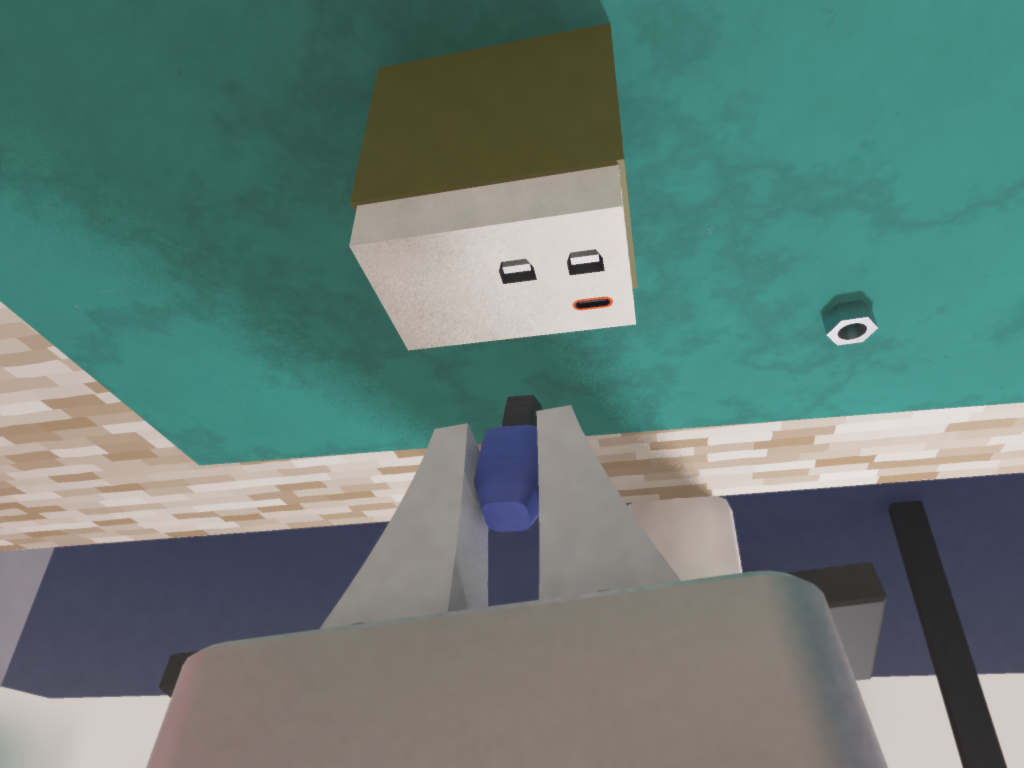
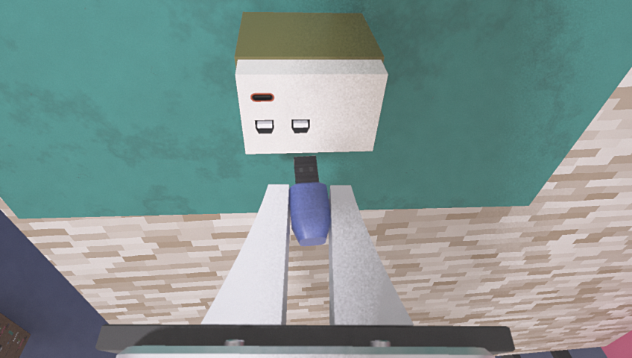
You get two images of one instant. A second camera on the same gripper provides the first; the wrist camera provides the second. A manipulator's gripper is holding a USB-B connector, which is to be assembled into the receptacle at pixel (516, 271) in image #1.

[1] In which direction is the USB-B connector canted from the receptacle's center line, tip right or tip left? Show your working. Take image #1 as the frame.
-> Tip at [523, 407]
30 mm back along its center line: [506, 514]
If it were straight, that would be at [522, 539]
The difference has a component of 15.4 px left
At about 5.27 px/mm, that's 15.4 / 5.27 = 2.9 mm
Its tail end leans asin(2.9 / 30) = 6° that way, so its tip points right
Final answer: right
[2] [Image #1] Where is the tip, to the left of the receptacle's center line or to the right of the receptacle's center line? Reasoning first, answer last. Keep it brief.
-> Tip at [523, 407], receptacle at [516, 271]
Gap along the axis ≈ 32.6 mm
Pushed straight in, it lands at [525, 293]
Its miss has a component of 8.8 px right
Scale that way ≈ 4.2 px/mm
Offset = 8.8 / 4.2 = 2.1 mm
Final answer: right
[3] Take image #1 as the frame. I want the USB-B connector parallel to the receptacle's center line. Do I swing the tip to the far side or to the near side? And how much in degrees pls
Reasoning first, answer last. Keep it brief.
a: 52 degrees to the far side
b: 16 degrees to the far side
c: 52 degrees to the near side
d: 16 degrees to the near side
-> If it were straight, the USB-B connector would be seen about 58° from end-on
It's seen about 42° from end-on
Its tail end leans 58 - 42 = 16° to the near side, so its tip points to the far side
Final answer: d
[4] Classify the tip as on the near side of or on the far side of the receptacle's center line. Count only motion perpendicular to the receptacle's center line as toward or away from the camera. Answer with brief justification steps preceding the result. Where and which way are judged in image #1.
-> Image #1: tip at [523, 407], receptacle at [516, 271]
Image #2: tip at [304, 161], receptacle at [300, 126]
Let g be the gap along the axis, d the offset away from image #1's camera, and s the offset to the right in image #1
s ≈ 2.1 mm
In image #1 it looks 29.2 mm out along the axis: 0.74 g + 0.67 d - 0.01 s = 29.2
In image #2 it looks 12.6 mm out along the axis: 0.58 g - 0.78 d - 0.24 s = 12.6
Solving: g = 32.7 mm, d = 7.5 mm
Final answer: far side
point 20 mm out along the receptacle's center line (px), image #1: [515, 339]
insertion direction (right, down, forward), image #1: [0.02, -0.83, 0.55]
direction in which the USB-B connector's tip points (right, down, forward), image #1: [0.12, -0.63, 0.76]
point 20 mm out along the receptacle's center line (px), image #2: [303, 155]
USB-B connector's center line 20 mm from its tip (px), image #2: [309, 211]
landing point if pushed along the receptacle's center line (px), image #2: [299, 111]
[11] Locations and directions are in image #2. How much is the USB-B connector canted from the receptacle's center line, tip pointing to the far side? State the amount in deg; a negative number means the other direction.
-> -18
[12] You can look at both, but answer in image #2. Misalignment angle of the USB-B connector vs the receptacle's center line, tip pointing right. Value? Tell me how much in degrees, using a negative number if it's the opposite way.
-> 0
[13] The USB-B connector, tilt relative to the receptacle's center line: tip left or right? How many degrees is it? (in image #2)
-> 0 degrees
